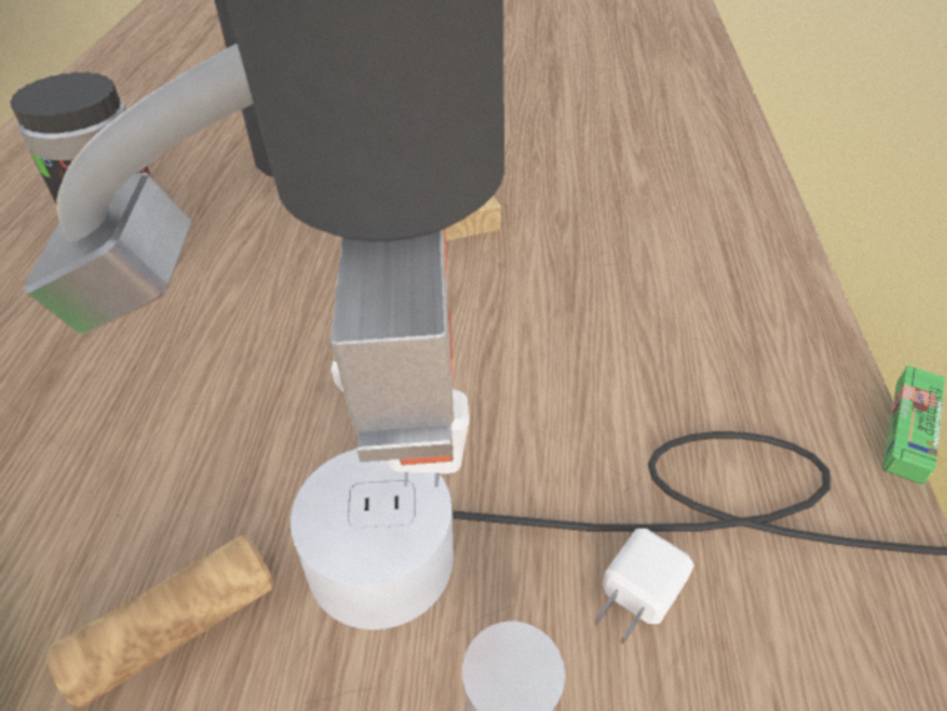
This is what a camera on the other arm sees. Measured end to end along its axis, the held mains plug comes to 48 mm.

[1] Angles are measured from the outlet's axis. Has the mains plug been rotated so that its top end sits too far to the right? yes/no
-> yes

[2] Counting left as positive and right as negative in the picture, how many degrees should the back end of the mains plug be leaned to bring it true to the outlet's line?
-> 7.7°

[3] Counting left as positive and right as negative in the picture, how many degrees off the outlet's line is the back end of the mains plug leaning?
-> -7.7°

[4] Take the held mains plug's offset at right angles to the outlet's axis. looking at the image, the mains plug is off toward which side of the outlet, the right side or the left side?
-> the right side

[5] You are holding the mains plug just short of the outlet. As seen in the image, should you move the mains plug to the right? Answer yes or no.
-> No

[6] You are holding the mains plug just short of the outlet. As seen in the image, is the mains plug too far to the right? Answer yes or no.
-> Yes
